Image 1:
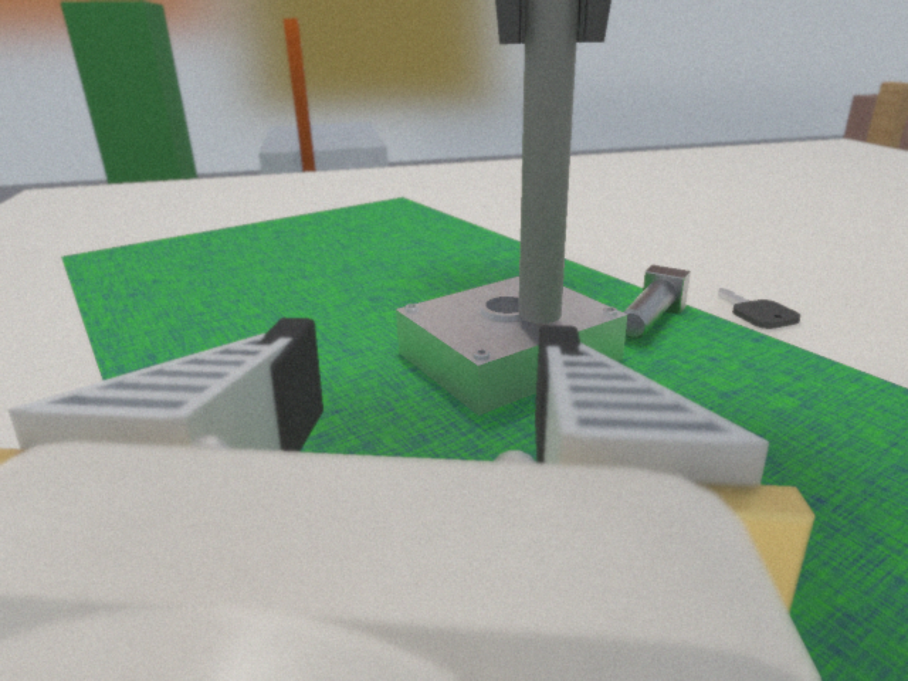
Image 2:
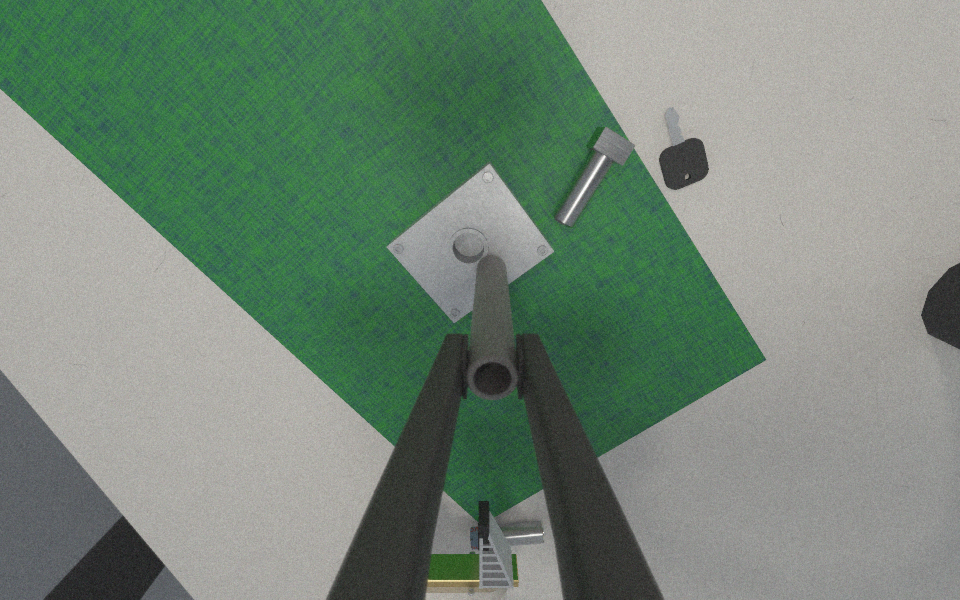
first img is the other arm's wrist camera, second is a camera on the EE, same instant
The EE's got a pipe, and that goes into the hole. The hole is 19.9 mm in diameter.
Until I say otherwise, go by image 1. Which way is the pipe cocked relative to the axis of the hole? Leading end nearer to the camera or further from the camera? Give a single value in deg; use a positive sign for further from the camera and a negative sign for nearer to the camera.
0
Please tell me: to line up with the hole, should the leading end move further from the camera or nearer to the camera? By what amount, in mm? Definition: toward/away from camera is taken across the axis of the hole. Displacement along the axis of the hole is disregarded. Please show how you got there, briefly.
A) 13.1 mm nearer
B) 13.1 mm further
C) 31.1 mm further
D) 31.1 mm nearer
Image 1: leading end at [539, 314], hole at [507, 304]
Image 2: leading end at [491, 269], hole at [468, 248]
Let g be the gap along the axis, d the offset away from image 1's camera, and s the offset to the right in image 1
s ≈ 14.8 mm
In image 1 it looks -4.3 mm out along the axis: 0.92 g + 0.39 d - 0.01 s = -4.3
In image 2 it looks 10.4 mm out along the axis: 0.27 g - 0.95 d - 0.16 s = 10.4
Solving: g = 1.1 mm, d = -13.1 mm
=> B
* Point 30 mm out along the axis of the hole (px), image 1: [507, 241]
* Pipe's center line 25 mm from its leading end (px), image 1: [542, 260]
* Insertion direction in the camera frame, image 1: [0.02, 0.90, 0.44]
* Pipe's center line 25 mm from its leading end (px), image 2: [491, 282]
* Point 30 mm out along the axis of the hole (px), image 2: [465, 262]
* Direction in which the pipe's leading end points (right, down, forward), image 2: [0.00, -0.38, 0.93]
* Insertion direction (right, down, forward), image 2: [0.00, -0.38, 0.93]
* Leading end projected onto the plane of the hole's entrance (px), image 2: [491, 268]
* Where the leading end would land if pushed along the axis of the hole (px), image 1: [539, 317]
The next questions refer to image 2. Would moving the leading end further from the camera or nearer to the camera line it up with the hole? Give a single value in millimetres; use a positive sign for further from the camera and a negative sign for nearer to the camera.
-12.2
